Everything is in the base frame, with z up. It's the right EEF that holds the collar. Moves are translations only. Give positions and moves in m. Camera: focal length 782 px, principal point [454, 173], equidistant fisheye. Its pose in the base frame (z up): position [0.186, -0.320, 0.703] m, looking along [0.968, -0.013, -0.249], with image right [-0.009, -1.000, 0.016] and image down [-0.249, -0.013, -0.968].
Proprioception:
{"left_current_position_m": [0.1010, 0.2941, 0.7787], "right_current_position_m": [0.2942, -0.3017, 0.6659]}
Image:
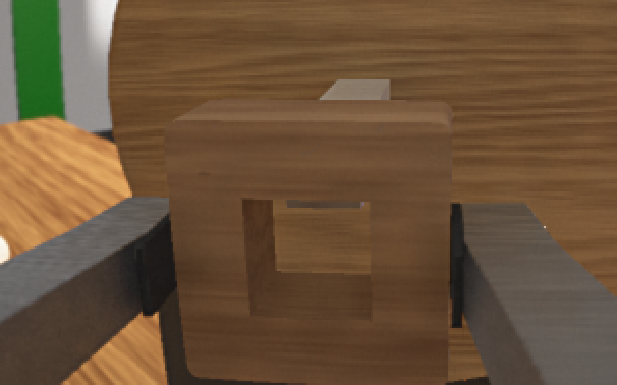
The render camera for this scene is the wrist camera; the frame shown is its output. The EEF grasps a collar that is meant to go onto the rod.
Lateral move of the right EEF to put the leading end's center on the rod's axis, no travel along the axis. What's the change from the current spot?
[0.0000, 0.0021, 0.0054]
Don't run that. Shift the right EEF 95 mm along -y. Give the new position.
[0.2942, -0.3967, 0.6659]
